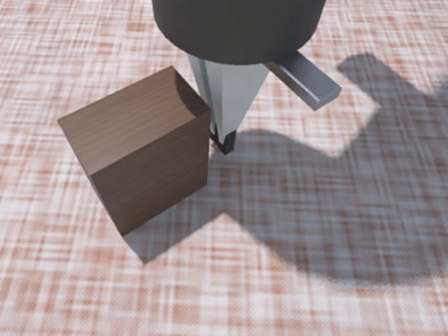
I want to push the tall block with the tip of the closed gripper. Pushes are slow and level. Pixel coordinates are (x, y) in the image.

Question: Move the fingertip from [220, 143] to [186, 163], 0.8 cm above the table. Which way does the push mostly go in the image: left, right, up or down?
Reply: left

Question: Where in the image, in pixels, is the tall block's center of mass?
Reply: [144, 157]

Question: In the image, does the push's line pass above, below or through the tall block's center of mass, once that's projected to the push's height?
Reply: Through it

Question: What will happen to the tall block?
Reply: It slides along with almost no turn.
